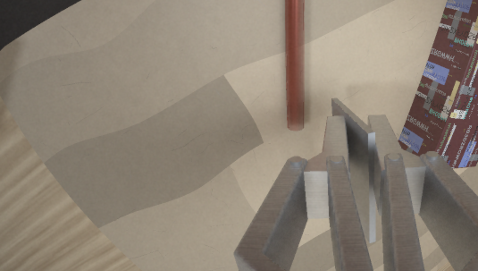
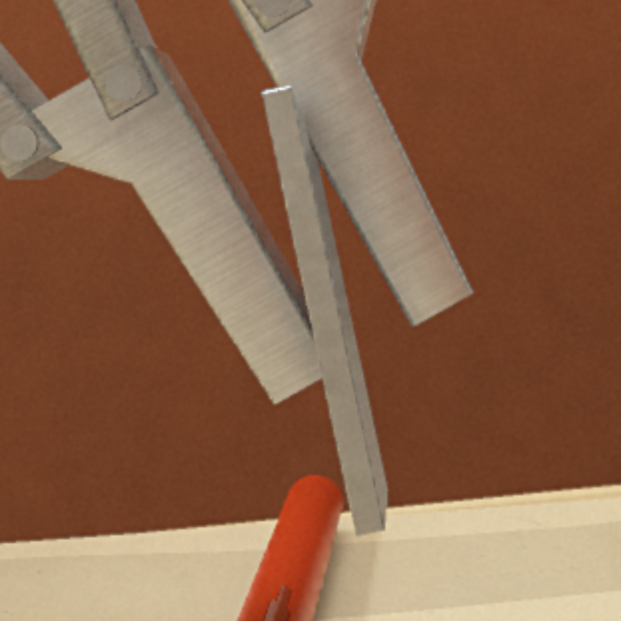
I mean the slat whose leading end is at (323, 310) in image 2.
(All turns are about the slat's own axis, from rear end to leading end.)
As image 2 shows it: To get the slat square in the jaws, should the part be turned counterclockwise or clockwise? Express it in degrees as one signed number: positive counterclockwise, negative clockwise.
+17

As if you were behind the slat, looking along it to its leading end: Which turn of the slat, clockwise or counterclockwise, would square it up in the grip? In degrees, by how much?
17° clockwise

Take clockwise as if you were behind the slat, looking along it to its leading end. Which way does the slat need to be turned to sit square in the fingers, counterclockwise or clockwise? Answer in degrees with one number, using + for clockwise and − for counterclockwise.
+17

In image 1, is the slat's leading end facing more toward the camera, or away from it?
Away
